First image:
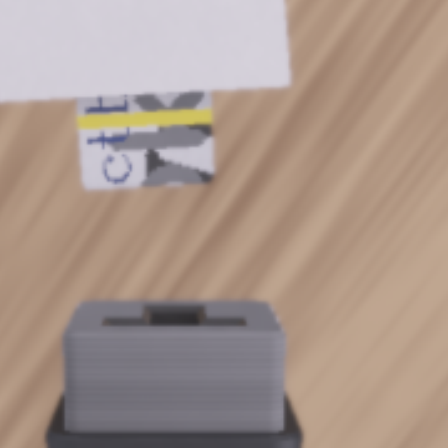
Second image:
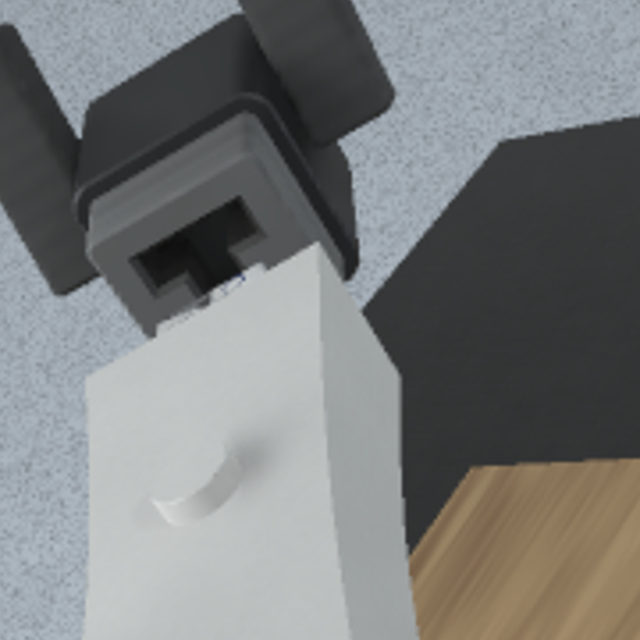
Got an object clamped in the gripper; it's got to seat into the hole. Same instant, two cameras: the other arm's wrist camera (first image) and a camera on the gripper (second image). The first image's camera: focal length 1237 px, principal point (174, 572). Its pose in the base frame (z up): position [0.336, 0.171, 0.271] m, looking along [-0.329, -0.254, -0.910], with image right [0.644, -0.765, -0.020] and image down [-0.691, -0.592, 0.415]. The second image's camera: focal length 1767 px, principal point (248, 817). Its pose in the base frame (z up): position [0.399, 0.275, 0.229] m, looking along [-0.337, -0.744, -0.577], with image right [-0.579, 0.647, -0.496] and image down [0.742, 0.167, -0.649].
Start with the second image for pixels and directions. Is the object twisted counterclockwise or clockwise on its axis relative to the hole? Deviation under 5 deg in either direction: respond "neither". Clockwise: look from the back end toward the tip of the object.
neither
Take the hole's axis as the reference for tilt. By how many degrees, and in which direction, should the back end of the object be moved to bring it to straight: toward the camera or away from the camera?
5°, away from the camera
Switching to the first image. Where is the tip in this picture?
(149, 179)
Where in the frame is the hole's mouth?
(174, 314)
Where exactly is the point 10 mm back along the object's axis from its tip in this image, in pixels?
(141, 34)
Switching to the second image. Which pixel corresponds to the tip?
(241, 338)
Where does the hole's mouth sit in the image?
(218, 279)
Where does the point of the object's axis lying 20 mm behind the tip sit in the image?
(245, 468)
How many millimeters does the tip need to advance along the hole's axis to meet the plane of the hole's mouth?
10.1 mm
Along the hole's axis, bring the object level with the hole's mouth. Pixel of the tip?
(240, 273)
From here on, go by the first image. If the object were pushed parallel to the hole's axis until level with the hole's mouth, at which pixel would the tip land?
(150, 313)
